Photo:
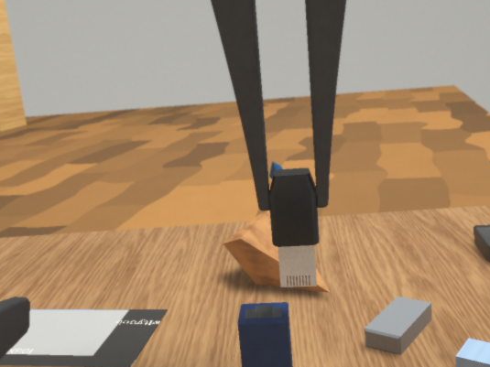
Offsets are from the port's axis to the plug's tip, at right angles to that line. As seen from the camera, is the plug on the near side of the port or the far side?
near
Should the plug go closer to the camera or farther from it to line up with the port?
Farther
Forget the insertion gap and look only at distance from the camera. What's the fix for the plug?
Move it away from the camera.
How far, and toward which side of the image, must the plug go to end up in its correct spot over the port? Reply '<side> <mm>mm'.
left 12.4mm
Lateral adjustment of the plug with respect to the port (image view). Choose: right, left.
Left
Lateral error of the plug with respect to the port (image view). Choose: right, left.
Right
